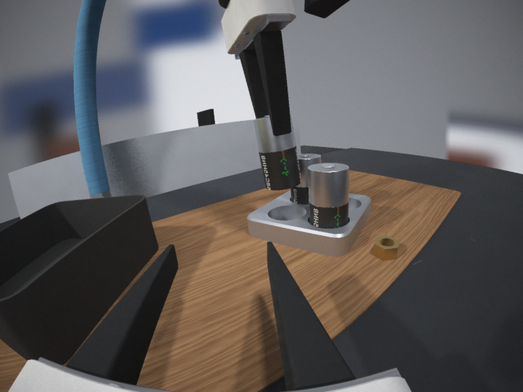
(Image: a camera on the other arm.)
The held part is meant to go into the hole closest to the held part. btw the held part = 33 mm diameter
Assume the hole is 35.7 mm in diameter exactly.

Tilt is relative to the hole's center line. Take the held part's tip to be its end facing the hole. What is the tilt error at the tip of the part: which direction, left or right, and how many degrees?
Right, 5°
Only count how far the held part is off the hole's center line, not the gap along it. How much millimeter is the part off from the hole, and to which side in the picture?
1.5 mm to the left
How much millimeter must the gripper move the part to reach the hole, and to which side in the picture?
1.5 mm to the right
